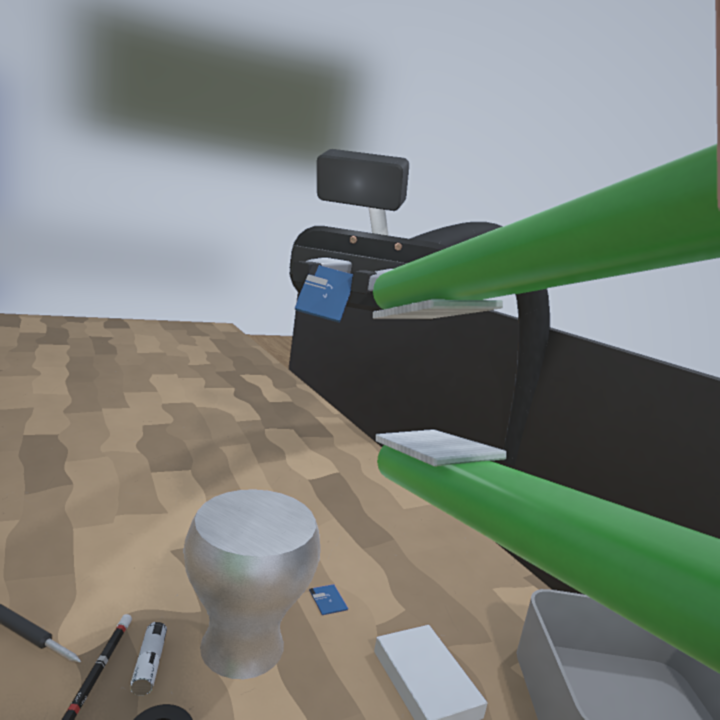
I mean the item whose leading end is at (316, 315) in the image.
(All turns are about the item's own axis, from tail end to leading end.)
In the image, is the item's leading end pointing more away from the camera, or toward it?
Toward
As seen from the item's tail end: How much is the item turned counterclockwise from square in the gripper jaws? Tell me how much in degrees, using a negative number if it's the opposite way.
+8.8
